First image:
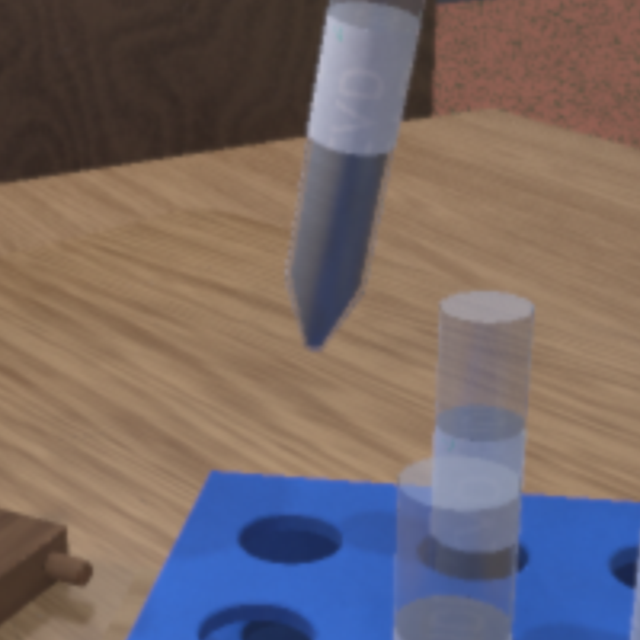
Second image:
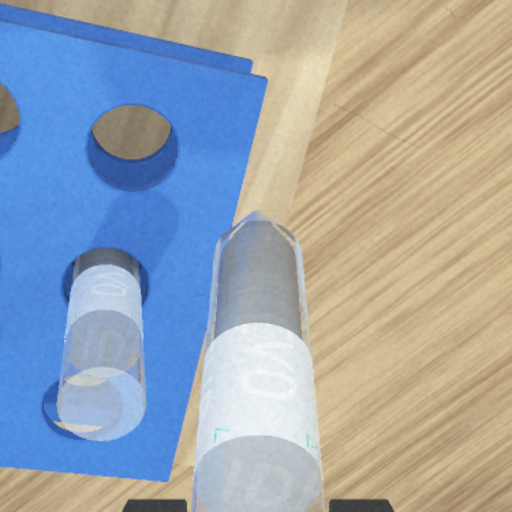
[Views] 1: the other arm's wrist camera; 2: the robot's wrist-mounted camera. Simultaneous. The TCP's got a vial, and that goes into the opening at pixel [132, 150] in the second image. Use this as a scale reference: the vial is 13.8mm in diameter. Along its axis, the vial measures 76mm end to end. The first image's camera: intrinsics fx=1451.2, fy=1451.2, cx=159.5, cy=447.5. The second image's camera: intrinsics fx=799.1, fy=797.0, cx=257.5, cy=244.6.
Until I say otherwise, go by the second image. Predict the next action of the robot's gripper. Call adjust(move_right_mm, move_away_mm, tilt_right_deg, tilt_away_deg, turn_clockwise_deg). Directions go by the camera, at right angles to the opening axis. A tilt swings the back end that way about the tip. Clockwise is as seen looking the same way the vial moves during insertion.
adjust(-18.7, -9.4, 10, -6, 0)
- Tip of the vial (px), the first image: [313, 346]
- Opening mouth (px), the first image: [290, 537]
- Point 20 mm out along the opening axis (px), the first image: [290, 427]
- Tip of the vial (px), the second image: [258, 219]
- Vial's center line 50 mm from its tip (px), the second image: [258, 433]
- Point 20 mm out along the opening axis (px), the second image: [134, 183]
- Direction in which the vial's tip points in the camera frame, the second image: [0.00, -0.52, 0.85]
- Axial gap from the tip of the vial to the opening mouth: 25.9 mm
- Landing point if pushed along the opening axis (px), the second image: [237, 172]
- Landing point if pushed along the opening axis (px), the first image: [313, 482]

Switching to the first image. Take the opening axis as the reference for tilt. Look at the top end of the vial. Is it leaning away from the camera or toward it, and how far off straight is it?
Toward the camera, 8 degrees

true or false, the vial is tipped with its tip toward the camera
false

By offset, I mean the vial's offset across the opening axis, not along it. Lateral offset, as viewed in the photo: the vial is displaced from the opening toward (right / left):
Right
